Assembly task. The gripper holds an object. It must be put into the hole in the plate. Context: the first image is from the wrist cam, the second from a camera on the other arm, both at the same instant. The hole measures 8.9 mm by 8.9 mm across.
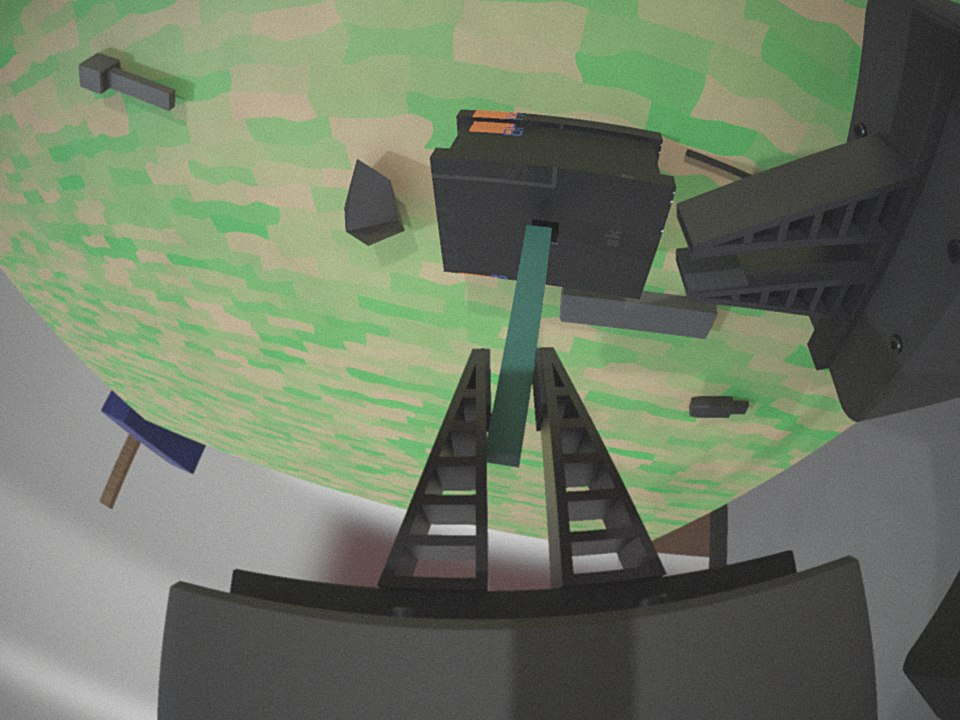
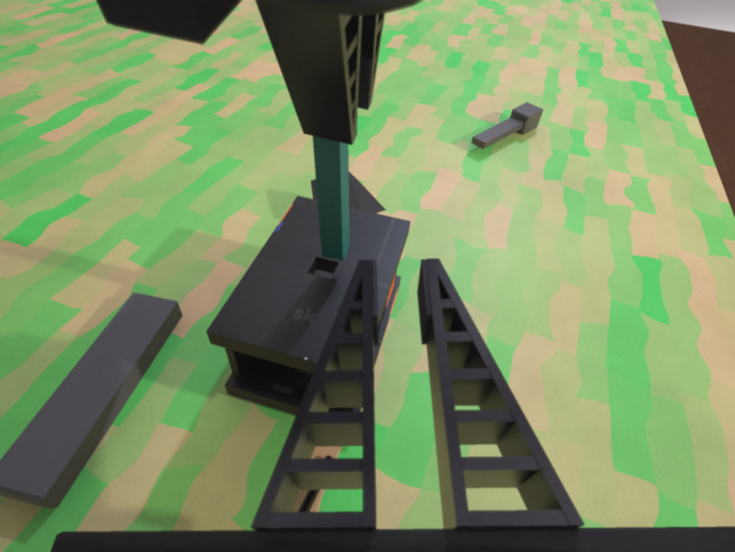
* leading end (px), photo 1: x=538, y=235
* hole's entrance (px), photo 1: x=545, y=231
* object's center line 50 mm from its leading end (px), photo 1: x=517, y=371
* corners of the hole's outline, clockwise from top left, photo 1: x=532, y=219, x=559, y=223, x=557, y=243, x=531, y=240
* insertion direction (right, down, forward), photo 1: [0.21, -0.81, 0.55]
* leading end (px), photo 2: x=335, y=251
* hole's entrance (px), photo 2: x=323, y=267
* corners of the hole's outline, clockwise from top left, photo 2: x=316, y=256, x=338, y=262, x=330, y=278, x=307, y=272
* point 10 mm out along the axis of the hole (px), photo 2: x=323, y=247
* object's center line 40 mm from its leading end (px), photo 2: x=331, y=150
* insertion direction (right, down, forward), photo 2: [-0.06, 0.69, 0.72]
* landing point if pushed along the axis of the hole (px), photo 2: x=335, y=267
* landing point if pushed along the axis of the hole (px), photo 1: x=541, y=221
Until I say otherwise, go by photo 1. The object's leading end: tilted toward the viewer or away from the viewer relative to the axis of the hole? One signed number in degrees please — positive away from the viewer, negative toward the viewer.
-2.1
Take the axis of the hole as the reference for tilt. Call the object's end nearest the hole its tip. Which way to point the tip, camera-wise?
Away from the camera.
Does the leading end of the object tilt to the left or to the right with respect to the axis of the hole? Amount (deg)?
left, 1.3°
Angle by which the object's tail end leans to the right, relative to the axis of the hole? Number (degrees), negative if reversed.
1.3
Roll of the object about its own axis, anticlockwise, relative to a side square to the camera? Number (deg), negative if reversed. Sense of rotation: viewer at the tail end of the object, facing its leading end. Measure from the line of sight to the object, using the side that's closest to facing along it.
2.8
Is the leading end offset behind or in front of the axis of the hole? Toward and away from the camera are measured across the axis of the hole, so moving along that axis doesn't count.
in front
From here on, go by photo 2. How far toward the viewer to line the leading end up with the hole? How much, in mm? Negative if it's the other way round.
0.2
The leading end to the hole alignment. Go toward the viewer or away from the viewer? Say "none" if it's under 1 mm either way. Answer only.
none
